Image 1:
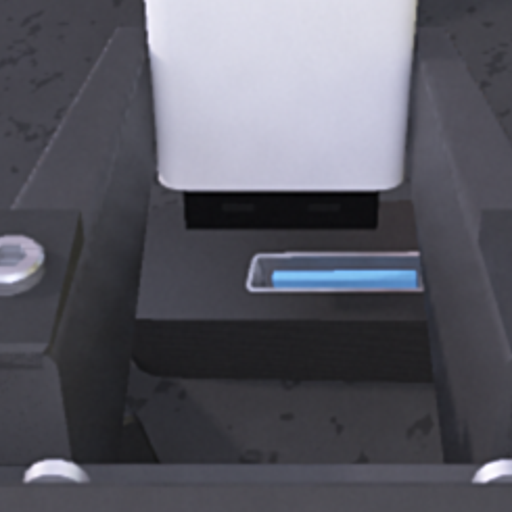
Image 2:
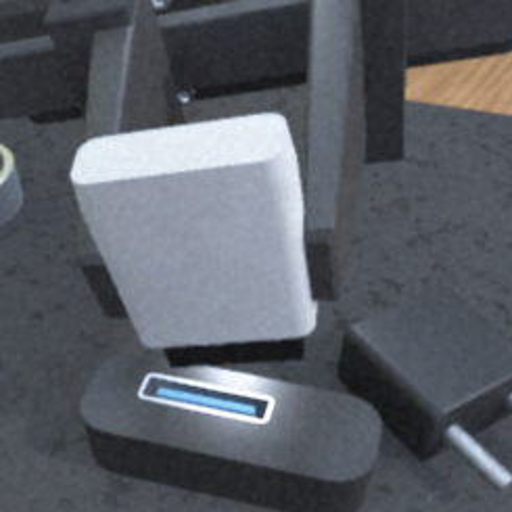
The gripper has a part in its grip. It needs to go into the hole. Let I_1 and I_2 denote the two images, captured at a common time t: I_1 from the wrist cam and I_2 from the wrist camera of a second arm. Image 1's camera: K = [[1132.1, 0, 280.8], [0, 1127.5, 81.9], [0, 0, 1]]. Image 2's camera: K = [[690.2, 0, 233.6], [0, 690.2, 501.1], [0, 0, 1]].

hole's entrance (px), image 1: [342, 272]
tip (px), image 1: [281, 218]
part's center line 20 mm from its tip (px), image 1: [281, 104]
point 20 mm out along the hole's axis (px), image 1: [320, 178]
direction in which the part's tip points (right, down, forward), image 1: [0.00, 0.84, 0.54]
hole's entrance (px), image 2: [205, 397]
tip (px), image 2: [237, 353]
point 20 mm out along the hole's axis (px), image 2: [202, 327]
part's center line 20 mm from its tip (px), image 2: [214, 279]
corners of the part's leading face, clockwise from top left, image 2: [173, 347], [305, 337], [304, 360], [170, 369]
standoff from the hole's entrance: 13.5 mm
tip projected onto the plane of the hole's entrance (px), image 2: [237, 399]
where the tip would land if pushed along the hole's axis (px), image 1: [297, 279]

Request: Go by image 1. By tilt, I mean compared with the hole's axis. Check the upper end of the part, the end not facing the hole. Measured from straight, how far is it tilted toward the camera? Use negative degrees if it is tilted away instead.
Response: -4°

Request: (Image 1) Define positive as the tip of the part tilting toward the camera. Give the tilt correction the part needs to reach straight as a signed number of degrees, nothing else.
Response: -4

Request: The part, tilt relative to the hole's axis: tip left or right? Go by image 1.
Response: left

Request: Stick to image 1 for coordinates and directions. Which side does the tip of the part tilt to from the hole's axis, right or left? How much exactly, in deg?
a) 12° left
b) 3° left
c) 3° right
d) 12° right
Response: a

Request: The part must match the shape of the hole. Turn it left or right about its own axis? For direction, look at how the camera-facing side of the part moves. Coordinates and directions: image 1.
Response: left

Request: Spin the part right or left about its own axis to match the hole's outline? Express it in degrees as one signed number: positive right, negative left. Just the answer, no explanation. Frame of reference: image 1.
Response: -10

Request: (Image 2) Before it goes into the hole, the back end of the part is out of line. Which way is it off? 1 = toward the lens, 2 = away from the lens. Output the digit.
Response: 1

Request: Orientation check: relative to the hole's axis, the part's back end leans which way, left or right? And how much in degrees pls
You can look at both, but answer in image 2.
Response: 12° left
